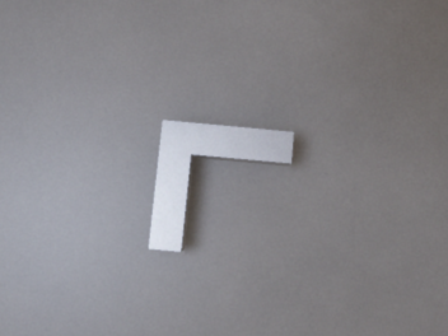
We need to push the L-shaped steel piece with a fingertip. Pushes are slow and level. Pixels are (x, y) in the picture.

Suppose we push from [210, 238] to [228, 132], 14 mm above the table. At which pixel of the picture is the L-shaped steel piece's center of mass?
[204, 168]

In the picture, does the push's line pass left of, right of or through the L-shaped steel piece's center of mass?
Right of it

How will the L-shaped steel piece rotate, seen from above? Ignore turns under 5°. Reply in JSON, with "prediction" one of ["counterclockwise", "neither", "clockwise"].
{"prediction": "counterclockwise"}
